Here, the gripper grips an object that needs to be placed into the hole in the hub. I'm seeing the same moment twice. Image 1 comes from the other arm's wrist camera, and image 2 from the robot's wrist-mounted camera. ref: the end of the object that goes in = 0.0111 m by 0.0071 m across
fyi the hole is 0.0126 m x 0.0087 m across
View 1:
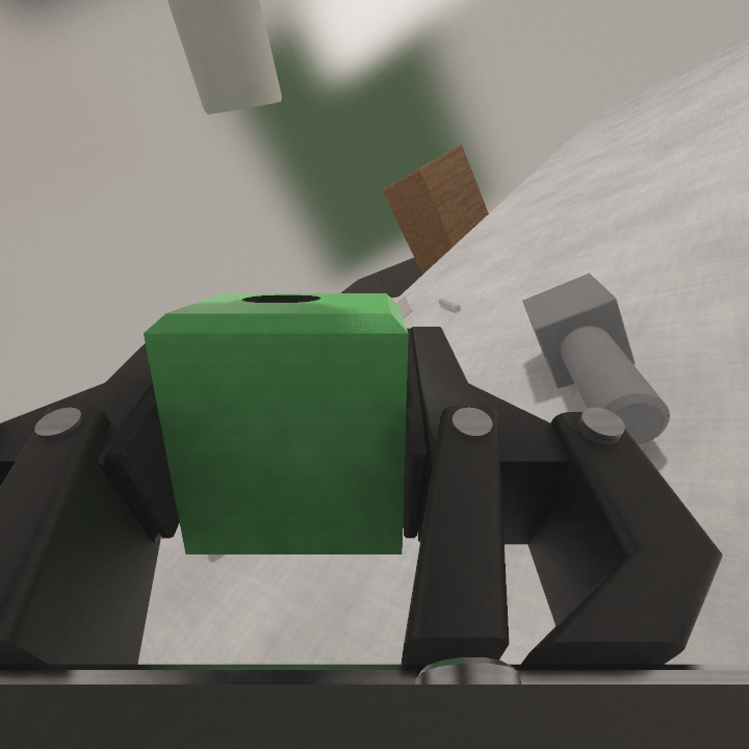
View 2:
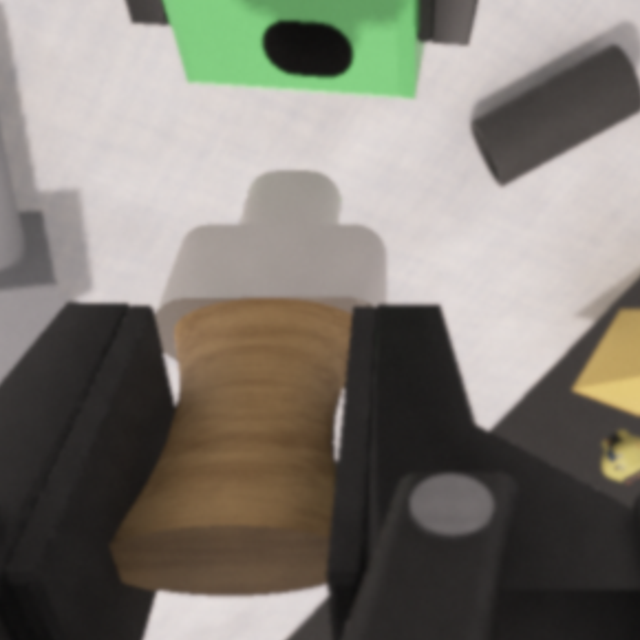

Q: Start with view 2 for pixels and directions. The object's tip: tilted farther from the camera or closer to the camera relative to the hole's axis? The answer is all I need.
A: Farther
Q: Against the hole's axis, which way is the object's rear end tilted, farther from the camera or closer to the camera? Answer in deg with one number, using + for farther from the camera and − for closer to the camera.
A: -20.0
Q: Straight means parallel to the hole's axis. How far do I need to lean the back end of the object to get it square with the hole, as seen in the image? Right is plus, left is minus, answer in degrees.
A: -1.7°
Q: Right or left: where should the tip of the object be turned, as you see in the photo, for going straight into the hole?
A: right
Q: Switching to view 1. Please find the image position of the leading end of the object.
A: [244, 107]
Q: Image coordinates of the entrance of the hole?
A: [282, 298]
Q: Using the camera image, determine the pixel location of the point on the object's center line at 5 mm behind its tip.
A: [232, 63]
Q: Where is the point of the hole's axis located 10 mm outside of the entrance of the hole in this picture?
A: [277, 233]
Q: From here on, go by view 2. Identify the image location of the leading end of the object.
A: [295, 197]
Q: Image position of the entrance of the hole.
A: [307, 49]
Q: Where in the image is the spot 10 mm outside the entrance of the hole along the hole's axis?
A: [293, 99]
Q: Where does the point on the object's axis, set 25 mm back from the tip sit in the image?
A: [273, 317]
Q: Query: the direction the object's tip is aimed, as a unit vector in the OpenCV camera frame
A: [-0.03, -0.66, 0.75]
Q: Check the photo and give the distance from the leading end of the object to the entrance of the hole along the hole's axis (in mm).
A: 26.8
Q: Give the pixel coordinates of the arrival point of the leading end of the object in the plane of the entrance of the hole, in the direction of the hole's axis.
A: [332, 53]
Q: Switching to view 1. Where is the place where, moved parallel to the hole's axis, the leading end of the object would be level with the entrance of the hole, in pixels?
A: [261, 298]
